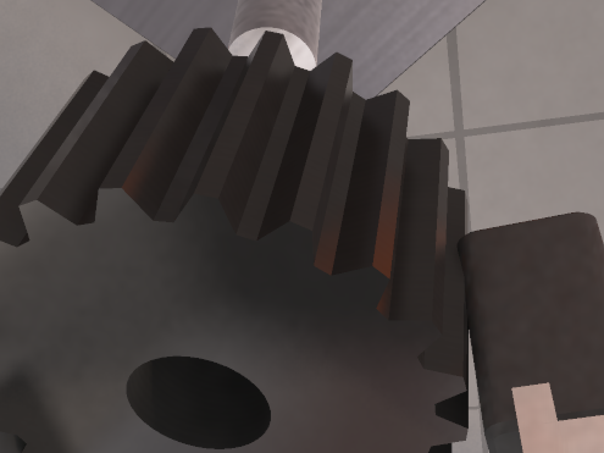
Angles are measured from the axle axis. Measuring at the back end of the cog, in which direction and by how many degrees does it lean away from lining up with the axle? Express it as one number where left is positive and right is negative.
+7°
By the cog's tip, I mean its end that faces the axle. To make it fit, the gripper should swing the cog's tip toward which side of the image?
Left
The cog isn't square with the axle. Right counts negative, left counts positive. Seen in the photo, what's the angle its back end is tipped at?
7°
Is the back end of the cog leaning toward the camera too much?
Yes
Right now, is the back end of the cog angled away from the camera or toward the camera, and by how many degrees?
Toward the camera, 6 degrees
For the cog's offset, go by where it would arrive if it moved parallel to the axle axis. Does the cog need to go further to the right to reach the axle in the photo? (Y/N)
N
